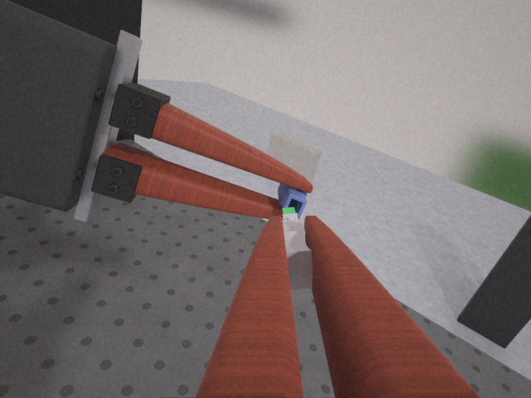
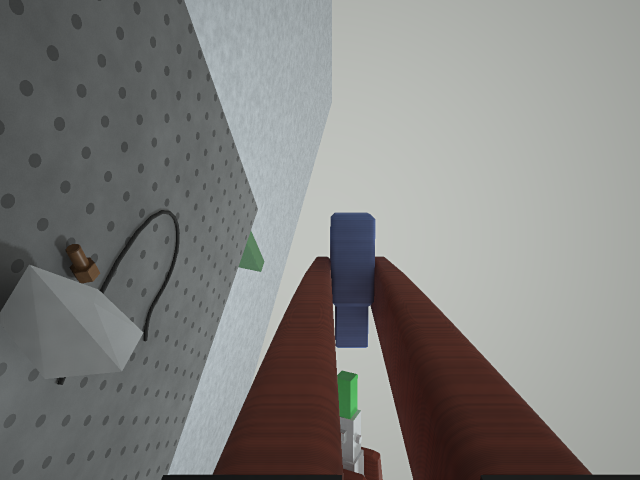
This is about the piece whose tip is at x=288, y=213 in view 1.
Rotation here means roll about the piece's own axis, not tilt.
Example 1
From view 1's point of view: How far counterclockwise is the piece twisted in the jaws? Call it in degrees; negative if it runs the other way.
+5
